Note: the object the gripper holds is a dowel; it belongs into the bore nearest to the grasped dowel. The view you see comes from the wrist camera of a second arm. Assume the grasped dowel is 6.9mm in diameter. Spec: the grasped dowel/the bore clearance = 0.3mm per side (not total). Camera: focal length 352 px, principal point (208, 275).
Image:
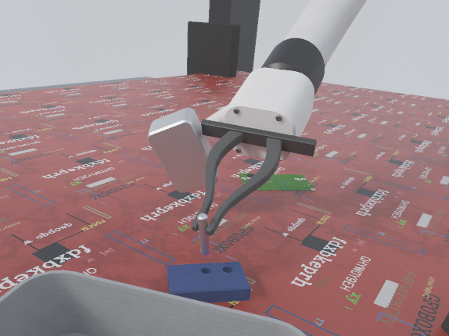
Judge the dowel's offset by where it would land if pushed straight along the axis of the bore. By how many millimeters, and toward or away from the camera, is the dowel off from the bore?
4.0 mm away from the camera.
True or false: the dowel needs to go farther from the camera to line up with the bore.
False
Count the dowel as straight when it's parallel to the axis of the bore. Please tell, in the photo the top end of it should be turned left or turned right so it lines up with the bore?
right
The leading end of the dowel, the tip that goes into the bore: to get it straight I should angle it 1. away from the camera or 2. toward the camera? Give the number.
2
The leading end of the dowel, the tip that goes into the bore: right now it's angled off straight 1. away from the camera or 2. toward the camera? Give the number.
1
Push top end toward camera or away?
away
